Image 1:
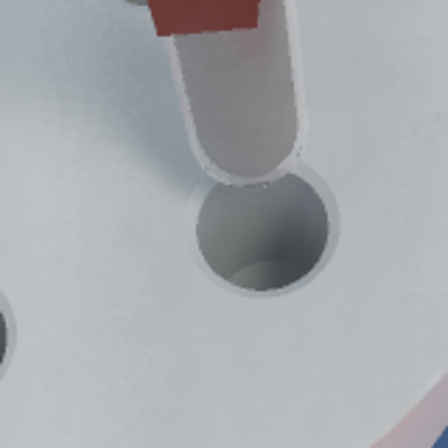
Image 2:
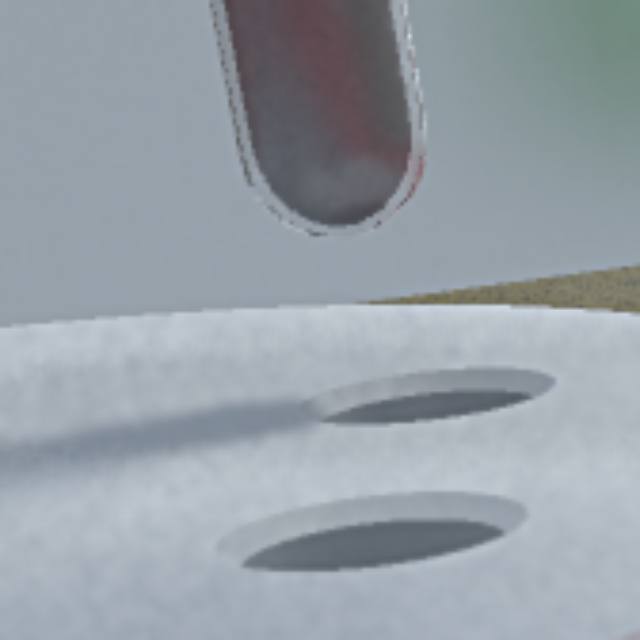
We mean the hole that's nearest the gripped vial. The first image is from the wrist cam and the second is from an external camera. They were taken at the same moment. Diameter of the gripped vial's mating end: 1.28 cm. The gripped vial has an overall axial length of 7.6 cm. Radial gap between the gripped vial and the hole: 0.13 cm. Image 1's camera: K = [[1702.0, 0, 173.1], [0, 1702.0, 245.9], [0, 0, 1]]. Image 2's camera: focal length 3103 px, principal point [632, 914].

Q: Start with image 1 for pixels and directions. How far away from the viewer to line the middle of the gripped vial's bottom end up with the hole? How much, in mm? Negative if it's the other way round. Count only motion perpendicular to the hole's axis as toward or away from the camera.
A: -4

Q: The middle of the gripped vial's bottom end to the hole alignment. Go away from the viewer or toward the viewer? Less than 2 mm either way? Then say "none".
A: Toward

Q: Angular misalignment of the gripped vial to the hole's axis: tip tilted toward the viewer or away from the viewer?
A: Toward

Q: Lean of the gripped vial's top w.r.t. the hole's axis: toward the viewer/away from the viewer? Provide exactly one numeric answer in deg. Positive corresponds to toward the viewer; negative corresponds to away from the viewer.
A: -2.9

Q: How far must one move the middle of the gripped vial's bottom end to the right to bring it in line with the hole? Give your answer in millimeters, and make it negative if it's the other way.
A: 0

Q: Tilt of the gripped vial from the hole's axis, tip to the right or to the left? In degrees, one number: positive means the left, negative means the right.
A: -1.4
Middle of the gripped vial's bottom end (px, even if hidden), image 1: [251, 154]
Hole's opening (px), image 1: [261, 223]
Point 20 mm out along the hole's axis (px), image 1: [254, 155]
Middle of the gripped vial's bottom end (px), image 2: [350, 234]
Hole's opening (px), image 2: [426, 395]
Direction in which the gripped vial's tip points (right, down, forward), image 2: [0.15, 0.92, 0.36]
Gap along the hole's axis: 11 mm
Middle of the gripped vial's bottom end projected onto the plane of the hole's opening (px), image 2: [370, 398]
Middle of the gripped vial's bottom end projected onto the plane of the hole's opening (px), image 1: [256, 192]

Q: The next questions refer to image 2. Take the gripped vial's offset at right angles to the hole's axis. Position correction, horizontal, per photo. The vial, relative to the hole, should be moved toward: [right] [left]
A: Right

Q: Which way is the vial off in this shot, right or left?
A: It's off to the left.
